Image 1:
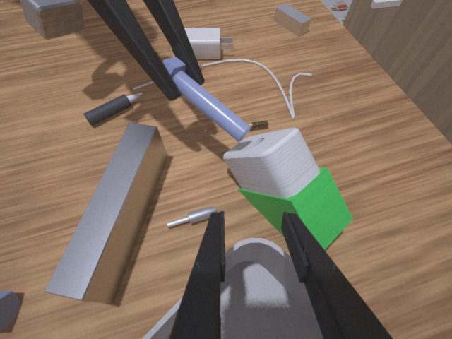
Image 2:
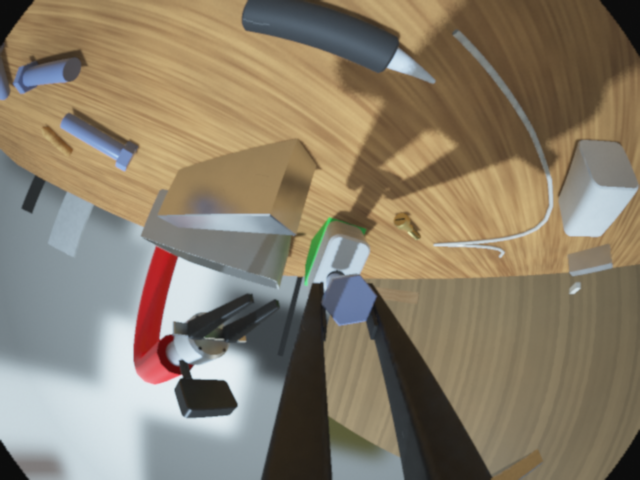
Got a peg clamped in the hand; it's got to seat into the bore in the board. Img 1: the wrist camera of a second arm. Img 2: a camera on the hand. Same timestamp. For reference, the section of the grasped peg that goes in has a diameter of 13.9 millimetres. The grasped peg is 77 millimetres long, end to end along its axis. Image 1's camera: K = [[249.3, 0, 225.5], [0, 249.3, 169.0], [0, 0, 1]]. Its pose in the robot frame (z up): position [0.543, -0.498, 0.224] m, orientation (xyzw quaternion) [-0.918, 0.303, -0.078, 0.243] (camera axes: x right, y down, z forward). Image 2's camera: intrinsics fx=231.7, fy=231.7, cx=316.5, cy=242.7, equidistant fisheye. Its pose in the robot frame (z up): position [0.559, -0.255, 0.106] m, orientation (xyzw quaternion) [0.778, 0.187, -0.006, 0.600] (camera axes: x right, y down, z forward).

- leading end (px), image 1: [244, 134]
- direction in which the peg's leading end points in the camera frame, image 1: [0.75, 0.65, -0.13]
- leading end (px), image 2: [334, 282]
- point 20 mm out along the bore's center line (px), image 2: [338, 293]
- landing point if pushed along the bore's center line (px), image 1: [251, 145]
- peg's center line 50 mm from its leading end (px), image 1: [192, 91]

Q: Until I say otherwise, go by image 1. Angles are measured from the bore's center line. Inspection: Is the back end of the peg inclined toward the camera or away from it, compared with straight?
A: The back end is inclined 19° away from the camera.

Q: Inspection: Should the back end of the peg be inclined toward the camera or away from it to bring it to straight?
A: The back end should be inclined 19° toward the camera.
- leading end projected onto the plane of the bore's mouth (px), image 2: [333, 276]

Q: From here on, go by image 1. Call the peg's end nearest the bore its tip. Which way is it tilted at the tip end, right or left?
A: right

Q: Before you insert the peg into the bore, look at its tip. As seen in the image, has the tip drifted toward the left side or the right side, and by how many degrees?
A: The right side, 20 degrees
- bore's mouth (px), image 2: [336, 278]
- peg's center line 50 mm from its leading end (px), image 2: [342, 291]
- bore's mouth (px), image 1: [254, 143]
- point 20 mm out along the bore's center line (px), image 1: [240, 119]
